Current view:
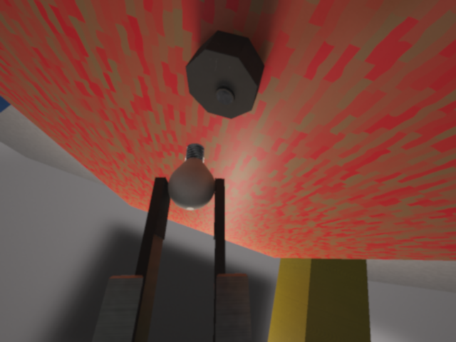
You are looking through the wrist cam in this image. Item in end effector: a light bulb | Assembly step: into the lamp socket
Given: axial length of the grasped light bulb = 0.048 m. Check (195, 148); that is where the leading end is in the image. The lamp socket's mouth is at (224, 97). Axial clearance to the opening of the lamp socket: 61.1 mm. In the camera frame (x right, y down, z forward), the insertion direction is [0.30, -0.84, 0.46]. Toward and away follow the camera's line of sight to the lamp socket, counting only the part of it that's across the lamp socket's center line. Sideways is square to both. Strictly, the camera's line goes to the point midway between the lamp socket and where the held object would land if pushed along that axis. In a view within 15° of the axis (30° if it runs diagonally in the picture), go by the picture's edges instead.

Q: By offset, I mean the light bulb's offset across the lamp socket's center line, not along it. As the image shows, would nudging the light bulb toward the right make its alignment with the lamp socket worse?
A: No

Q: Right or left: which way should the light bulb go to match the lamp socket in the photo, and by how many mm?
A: Right, 3 mm

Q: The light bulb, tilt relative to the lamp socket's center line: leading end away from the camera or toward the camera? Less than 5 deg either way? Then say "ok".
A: away

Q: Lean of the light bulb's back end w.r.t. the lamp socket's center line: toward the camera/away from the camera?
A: toward
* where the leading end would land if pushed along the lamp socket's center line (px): (220, 97)
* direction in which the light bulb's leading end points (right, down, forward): [-0.01, -0.87, 0.49]
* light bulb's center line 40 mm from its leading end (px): (191, 196)
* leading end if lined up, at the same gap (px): (200, 149)

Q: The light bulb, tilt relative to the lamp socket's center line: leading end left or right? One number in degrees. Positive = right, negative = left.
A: -16

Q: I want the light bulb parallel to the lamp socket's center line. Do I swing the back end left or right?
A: left
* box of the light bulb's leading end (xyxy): [186, 142, 204, 153]
